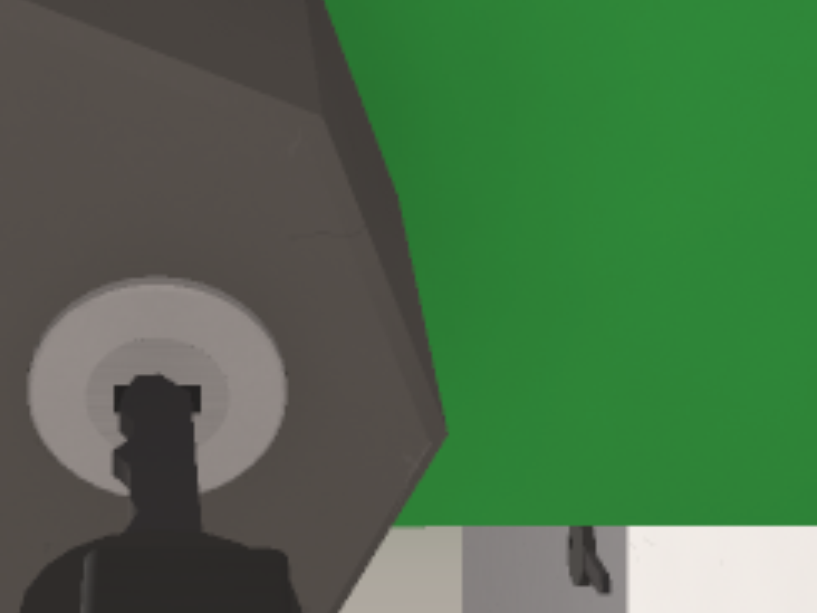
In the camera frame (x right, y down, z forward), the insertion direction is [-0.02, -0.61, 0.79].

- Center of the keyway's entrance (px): (157, 399)
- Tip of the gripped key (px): (148, 386)
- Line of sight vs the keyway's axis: 34°
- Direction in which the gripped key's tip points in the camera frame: [-0.06, -0.63, 0.78]
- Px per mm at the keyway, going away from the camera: 8.9
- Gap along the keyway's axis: 2.3 mm
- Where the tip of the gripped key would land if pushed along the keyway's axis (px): (148, 372)
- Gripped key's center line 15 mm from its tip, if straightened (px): (146, 484)
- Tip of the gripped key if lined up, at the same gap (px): (157, 412)
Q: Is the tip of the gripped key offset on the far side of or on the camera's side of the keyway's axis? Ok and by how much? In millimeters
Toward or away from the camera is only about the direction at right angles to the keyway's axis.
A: Camera's side, 2.9 mm
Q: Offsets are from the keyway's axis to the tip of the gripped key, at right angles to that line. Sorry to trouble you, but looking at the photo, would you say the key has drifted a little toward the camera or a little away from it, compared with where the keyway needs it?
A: toward
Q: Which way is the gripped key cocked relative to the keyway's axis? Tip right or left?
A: Left
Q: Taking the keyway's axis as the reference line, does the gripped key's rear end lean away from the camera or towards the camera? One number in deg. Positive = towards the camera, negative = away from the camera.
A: -1
